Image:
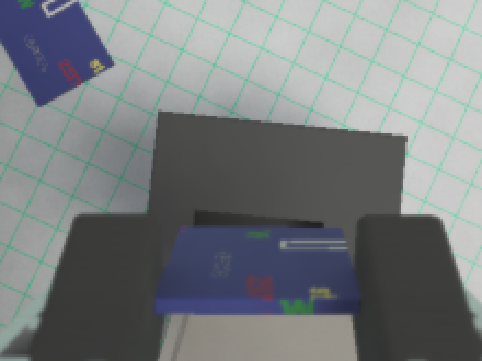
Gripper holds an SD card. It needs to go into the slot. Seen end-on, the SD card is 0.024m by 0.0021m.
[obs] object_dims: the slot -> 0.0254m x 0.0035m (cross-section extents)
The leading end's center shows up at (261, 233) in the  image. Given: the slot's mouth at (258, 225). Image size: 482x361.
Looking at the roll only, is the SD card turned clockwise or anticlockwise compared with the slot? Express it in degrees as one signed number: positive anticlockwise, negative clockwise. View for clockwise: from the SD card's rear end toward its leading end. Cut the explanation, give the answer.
+5.2
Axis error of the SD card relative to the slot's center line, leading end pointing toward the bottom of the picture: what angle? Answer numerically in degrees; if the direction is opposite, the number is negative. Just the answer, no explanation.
-13.5
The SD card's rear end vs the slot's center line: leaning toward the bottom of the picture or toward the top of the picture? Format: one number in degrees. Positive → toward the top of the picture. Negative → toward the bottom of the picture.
-13.5
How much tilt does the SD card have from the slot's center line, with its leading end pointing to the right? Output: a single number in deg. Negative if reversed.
+1.2
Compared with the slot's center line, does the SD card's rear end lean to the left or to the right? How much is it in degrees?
1.2° left
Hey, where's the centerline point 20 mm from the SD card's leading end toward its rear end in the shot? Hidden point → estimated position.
(259, 274)
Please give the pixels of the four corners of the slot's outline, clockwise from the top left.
(194, 210), (323, 222), (321, 240), (192, 228)
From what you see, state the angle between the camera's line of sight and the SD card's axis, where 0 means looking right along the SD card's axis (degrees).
15.4
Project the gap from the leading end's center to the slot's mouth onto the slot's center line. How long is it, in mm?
Can't tell exactly from nearly end-on: about 27 to 46 mm. A side view would settle it.
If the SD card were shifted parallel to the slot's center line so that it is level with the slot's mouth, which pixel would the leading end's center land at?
(259, 226)
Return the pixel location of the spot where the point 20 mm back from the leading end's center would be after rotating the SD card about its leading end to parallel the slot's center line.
(262, 238)
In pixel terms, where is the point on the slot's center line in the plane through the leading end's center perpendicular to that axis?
(260, 232)
